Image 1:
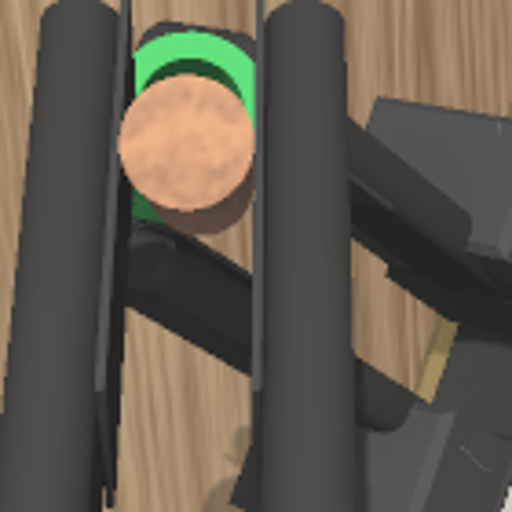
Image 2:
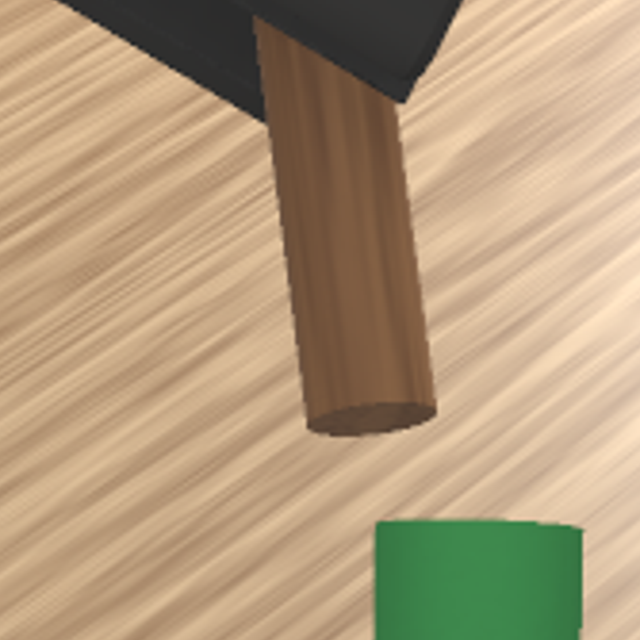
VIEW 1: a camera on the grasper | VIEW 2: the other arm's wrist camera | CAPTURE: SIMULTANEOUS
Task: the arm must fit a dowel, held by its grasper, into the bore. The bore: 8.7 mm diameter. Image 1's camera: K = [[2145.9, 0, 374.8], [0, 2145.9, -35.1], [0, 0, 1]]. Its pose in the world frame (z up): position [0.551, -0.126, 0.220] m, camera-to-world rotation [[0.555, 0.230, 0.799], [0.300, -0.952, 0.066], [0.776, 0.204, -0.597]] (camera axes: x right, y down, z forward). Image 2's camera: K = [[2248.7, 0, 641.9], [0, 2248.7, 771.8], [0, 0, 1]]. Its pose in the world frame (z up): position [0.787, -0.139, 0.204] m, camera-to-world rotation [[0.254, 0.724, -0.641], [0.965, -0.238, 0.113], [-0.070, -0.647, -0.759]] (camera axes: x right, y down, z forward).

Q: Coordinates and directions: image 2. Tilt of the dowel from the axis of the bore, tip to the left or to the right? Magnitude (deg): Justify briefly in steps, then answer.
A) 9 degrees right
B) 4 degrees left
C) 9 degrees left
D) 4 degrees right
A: Tip at [372, 419]
20 mm back along its center line: [330, 102]
If it were straight, that would be at [378, 89]
The difference has a component of 48.6 px to the left
At about 16.47 px/mm, that's 48.6 / 16.47 = 3.0 mm
Its rear end leans asin(3.0 / 20) = 9° that way, so its tip points to the right
=> A
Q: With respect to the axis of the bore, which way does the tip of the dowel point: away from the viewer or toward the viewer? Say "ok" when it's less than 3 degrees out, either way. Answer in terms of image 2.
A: toward
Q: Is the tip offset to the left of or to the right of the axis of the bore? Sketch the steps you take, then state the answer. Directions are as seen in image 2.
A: Tip at [372, 419], bore at [479, 527]
Gap along the axis ≈ 6.2 mm
Pushed straight in, it lands at [370, 521]
Its miss has a component of 108.8 px to the left
Scale that way ≈ 16.26 px/mm
Offset = 108.8 / 16.26 = 6.7 mm
=> left
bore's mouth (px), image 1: [191, 110]
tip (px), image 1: [201, 183]
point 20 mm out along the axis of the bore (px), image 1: [227, 53]
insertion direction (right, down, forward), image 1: [-0.21, 0.27, 0.94]
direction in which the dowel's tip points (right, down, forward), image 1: [-0.06, 0.17, 0.98]
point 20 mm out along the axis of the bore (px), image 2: [485, 204]
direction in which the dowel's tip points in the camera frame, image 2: [0.14, 0.99, -0.07]
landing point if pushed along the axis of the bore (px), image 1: [191, 197]
